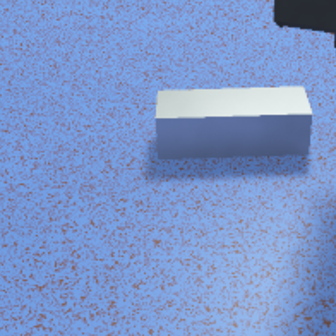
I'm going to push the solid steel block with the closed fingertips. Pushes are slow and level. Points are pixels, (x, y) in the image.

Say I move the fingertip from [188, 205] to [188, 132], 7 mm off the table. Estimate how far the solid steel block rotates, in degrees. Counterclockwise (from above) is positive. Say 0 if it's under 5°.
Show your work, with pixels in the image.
In the image, it goes mostly up.
The center of mass is at [232, 122]. Projected to the push's height, it's at [232, 130].
The push's line passes left of the center of mass.
Pushing up, left of the center of mass, turns it clockwise.
Answer: -32
